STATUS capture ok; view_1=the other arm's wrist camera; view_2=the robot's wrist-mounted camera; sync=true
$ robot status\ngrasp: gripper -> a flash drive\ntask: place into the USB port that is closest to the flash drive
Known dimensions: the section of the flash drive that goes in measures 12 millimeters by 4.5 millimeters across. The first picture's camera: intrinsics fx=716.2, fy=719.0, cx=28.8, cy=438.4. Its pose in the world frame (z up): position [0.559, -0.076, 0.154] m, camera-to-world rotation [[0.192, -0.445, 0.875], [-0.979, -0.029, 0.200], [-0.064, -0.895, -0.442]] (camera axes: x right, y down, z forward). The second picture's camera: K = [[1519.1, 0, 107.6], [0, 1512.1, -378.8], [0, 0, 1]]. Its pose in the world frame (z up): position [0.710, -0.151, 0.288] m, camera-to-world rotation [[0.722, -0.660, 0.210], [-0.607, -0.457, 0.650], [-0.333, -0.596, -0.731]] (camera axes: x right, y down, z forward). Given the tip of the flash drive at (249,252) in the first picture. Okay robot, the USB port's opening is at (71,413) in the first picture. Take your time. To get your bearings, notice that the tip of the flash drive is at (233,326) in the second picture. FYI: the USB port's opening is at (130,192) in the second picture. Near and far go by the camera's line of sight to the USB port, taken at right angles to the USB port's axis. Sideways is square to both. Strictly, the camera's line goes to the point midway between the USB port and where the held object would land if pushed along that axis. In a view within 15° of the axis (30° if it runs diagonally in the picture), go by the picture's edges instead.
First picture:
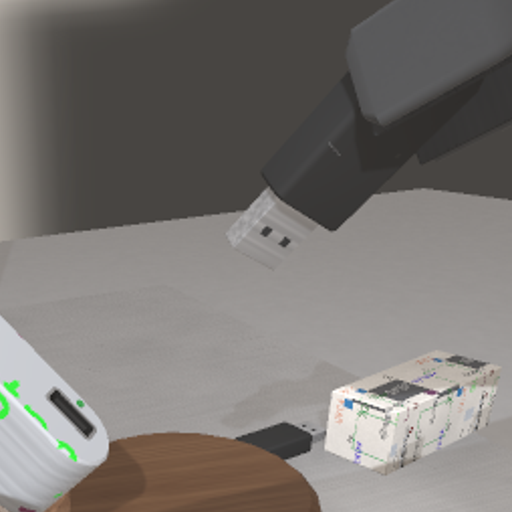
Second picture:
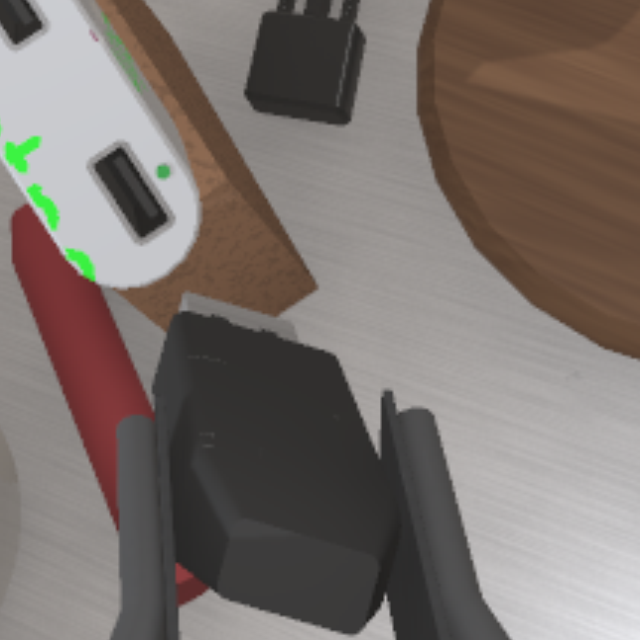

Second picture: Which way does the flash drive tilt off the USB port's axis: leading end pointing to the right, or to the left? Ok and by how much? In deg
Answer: 1.3° right
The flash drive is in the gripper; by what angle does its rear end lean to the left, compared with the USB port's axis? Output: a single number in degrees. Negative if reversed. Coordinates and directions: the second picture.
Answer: 1.3
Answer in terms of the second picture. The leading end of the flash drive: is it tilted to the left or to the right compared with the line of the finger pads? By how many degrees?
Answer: 1.0° left
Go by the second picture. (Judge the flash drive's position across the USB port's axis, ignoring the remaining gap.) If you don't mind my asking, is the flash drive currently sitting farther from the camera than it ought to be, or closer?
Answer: closer
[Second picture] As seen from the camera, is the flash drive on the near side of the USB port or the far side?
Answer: near
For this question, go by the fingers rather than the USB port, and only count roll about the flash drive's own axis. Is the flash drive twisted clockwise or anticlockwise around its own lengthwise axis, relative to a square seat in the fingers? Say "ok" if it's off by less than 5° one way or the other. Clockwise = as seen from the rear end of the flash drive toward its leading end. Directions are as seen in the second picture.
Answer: Clockwise
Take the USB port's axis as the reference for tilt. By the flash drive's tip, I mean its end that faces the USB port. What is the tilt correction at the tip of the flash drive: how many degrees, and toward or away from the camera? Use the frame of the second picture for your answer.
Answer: 3.4° toward the camera
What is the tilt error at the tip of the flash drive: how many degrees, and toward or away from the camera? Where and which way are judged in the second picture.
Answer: 3.4° away from the camera
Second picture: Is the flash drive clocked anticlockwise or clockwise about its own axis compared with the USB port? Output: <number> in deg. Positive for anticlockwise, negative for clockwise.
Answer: 40.9
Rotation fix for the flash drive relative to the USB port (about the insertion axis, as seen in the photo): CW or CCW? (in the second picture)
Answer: CW
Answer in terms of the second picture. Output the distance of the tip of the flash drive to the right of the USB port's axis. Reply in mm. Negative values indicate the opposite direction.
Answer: 7.8
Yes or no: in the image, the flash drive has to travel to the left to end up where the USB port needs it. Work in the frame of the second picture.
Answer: Yes
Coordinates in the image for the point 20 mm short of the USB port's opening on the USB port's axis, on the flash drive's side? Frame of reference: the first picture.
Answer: (131,357)
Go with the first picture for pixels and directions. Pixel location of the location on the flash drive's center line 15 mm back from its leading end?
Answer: (309,189)
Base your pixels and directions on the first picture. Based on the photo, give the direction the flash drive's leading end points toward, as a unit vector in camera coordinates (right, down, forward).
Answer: [-0.54, 0.60, 0.59]
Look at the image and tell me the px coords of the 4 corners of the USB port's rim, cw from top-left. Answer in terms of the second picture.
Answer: (91,165), (121,145), (170,220), (140,240)
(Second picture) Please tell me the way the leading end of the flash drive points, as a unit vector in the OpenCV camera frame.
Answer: [-0.02, 0.07, 1.00]
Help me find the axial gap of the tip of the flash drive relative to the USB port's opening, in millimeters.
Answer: 49.1
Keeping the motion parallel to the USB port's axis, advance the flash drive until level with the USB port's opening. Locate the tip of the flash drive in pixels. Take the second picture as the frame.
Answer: (183,167)
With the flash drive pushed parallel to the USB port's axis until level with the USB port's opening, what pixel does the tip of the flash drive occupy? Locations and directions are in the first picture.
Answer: (87,403)
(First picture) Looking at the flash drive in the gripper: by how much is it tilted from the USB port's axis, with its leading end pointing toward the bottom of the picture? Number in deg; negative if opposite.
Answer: 3.6
